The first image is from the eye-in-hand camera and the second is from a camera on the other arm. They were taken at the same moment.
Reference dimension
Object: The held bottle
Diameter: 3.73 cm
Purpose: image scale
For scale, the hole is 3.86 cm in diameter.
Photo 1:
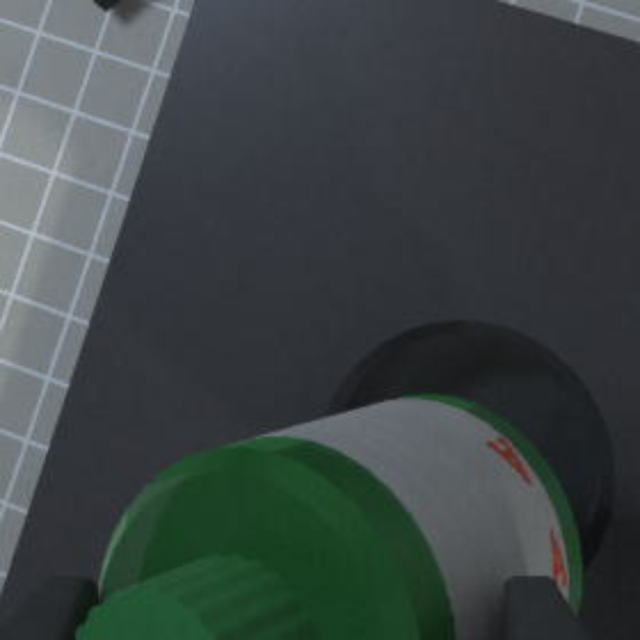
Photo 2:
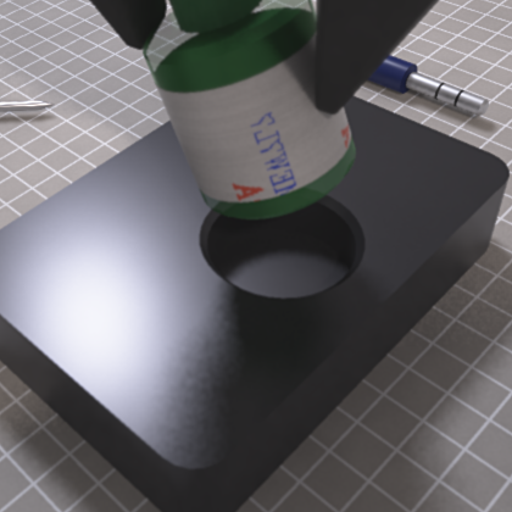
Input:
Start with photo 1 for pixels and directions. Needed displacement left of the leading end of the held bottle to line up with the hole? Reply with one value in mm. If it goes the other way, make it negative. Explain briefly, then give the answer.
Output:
Leading end at (444, 547), hole at (462, 472)
Gap along the axis ≈ 23.7 mm
Pushed straight in, it lands at (464, 501)
Its miss has a component of 1.2 px right
Scale that way ≈ 7.06 px/mm
Offset = 1.2 / 7.06 = 0.2 mm
Answer: 0.2
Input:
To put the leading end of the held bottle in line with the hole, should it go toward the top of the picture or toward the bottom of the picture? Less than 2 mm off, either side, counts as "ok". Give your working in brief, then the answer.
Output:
Leading end at (444, 547), hole at (462, 472)
Gap along the axis ≈ 23.7 mm
Pushed straight in, it lands at (464, 501)
Its miss has a component of 28.9 px toward the bottom of the picture
Scale that way ≈ 7.26 px/mm
Offset = 28.9 / 7.26 = 4.0 mm
Answer: up
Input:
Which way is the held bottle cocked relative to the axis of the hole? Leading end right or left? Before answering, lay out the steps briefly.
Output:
Leading end at (444, 547)
30 mm back along its center line: (310, 618)
If it were straight, that would be at (407, 630)
The difference has a component of 100.5 px left
At about 9.89 px/mm, that's 100.5 / 9.89 = 10.2 mm
Its tail end leans asin(10.2 / 30) = 20° that way, so its leading end points right
Answer: right
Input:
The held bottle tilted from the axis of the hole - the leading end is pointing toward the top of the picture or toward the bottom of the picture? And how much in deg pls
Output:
0 degrees
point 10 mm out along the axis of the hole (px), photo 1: (455, 488)
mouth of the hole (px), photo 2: (280, 237)
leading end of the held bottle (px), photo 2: (278, 176)
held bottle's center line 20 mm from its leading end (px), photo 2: (253, 104)
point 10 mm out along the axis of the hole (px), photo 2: (282, 208)
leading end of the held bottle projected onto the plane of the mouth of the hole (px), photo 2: (275, 247)
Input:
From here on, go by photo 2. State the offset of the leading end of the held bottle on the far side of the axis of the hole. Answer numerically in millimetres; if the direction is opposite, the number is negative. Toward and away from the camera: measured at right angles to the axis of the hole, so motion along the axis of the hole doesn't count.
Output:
-3.8
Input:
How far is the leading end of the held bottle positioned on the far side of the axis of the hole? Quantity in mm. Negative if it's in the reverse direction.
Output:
-3.8
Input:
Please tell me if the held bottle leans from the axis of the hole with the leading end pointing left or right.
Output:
right
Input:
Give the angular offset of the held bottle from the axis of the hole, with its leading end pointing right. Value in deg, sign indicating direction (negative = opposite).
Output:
19
